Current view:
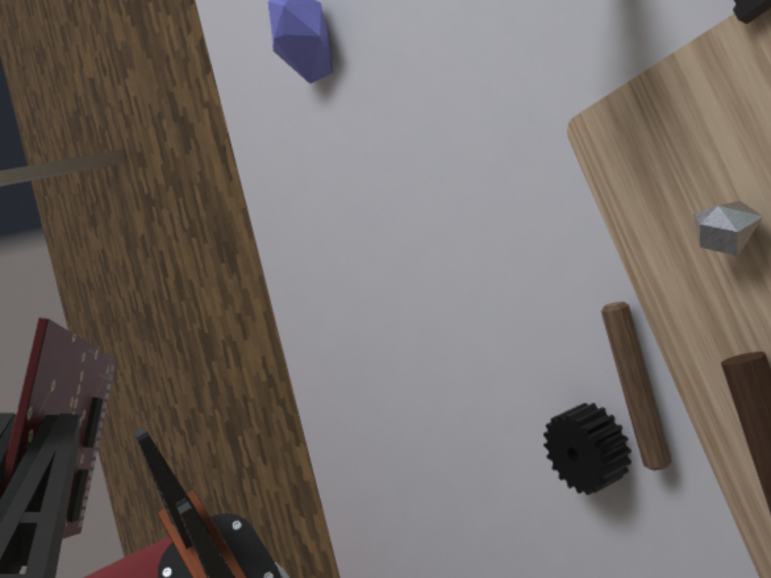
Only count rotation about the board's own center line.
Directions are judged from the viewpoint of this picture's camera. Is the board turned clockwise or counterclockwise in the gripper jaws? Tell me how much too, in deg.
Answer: Clockwise, 6 degrees
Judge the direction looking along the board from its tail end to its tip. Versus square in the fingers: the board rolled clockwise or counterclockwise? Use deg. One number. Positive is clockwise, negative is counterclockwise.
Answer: 6
